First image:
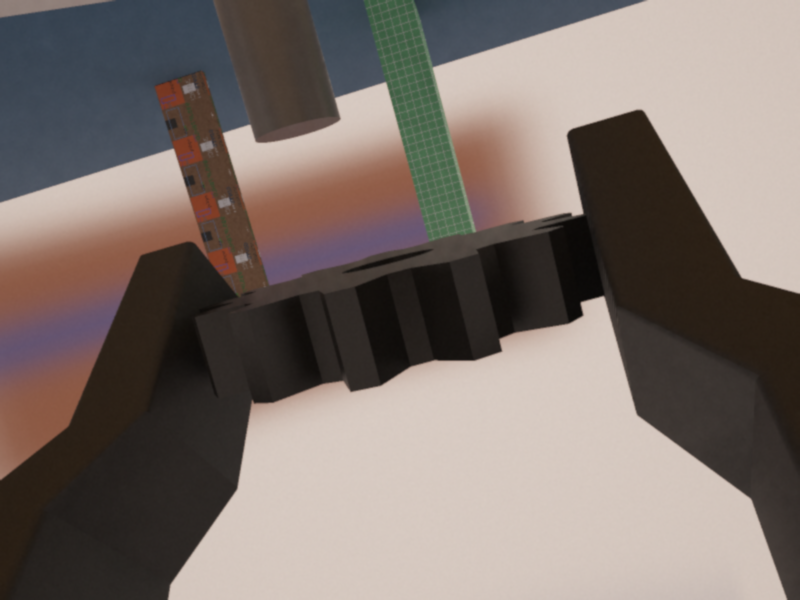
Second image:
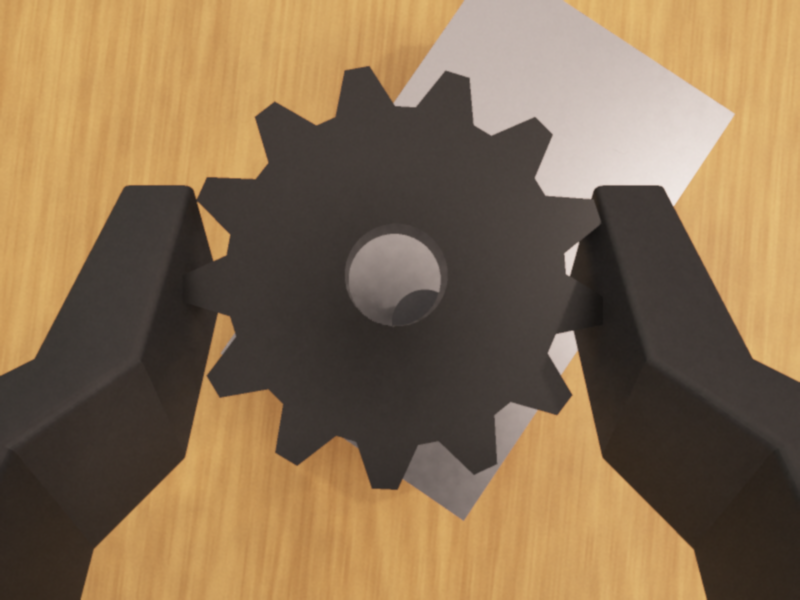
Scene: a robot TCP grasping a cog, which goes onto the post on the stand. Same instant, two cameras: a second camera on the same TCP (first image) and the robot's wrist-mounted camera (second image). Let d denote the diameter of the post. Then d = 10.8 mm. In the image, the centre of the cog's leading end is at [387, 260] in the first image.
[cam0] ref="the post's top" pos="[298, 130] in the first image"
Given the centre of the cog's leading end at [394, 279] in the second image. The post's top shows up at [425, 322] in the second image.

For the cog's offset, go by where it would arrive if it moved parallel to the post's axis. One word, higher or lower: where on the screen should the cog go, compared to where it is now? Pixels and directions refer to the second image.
lower

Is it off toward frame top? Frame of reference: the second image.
Yes

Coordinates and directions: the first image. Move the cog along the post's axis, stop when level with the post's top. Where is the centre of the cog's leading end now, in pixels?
[348, 121]

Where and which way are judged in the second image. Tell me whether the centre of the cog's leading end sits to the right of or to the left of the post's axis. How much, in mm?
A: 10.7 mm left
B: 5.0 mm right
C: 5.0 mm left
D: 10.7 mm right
C

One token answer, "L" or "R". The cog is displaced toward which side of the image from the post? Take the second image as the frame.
L

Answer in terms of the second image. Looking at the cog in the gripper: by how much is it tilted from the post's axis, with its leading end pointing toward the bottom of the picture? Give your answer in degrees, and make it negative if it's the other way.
-1

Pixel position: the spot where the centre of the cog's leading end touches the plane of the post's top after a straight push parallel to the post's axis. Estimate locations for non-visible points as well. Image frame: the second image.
[394, 288]

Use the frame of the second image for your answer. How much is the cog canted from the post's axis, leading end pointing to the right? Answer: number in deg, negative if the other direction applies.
-1

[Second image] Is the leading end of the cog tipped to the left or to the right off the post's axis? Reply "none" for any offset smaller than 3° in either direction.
none

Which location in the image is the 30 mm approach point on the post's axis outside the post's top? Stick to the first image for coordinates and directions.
[365, 361]

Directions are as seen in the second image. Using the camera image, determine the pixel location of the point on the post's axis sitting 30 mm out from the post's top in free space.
[436, 319]

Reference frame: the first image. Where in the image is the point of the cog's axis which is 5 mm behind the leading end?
[397, 297]

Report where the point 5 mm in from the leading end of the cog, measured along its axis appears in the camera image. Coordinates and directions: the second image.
[395, 277]

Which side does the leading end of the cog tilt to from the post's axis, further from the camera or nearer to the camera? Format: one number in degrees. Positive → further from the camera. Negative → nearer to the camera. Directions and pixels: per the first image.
0
